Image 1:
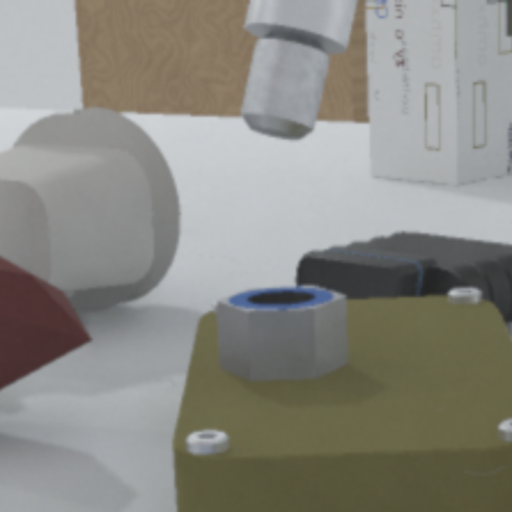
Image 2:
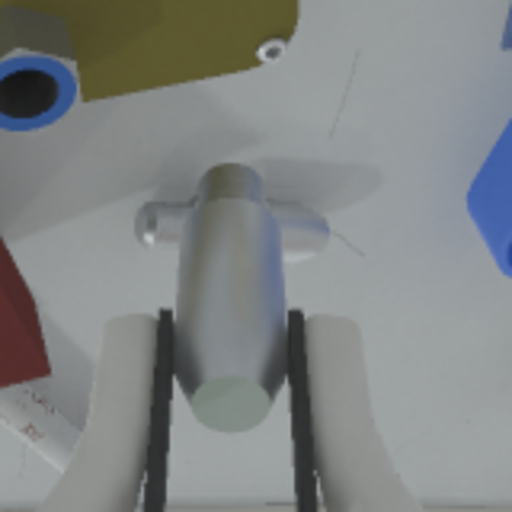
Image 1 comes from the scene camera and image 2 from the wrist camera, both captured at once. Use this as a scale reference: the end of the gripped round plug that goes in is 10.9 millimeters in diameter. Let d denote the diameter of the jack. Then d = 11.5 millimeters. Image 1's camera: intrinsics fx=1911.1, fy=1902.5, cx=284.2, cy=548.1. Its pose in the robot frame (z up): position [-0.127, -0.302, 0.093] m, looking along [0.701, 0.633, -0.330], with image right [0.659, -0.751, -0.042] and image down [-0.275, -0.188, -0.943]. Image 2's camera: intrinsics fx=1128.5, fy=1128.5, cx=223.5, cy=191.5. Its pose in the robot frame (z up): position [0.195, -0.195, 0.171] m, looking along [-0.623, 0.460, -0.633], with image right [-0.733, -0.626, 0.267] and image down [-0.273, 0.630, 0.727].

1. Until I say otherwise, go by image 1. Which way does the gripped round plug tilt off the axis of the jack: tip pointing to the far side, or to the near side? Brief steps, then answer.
If it were straight, the gripped round plug would be seen about 83° from end-on
It's seen about 98° from end-on
Its back end leans 98 - 83 = 15° to the far side, so its tip points to the near side
Final answer: near side
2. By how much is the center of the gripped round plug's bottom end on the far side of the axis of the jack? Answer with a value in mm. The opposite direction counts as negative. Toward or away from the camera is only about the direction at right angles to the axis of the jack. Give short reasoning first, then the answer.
Image 1: tip at (274, 133), jack at (281, 298)
Image 2: tip at (231, 186), jack at (26, 94)
Let g be the gap along the axis, d the offset away from image 1's camera, and s the offset to the right in image 1
s ≈ 0.1 mm
In image 1 it looks 23.8 mm out along the axis: 0.98 g + 0.2 d = 23.8
In image 2 it looks 27.9 mm across the axis (right is positive): -1.0 d + 0.01 s = 27.9
Solving: g = 30.0 mm, d = -27.9 mm
Final answer: -27.9
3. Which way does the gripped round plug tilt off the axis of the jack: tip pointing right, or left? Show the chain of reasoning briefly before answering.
Tip at (274, 133)
10 mm back along its center line: (289, 65)
If it were straight, that would be at (271, 63)
The difference has a component of 17.8 px right
At about 6.94 px/mm, that's 17.8 / 6.94 = 2.6 mm
Its back end leans asin(2.6 / 10) = 15° that way, so its tip points left
Final answer: left
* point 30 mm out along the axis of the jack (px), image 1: (273, 112)
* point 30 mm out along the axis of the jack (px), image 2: (56, 225)
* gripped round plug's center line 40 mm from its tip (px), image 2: (230, 360)
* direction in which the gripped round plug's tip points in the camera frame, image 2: [0.01, -0.57, 0.82]
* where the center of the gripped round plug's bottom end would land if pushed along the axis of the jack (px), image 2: (184, 61)
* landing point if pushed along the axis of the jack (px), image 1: (283, 336)
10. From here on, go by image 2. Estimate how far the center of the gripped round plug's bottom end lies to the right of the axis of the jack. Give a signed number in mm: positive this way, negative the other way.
+27.8
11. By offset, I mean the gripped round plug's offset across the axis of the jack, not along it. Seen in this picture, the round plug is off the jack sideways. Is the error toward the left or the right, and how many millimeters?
Toward the right, 27.8 mm
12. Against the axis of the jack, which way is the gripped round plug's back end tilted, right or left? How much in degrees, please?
left, 13°
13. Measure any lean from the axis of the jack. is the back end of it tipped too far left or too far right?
left
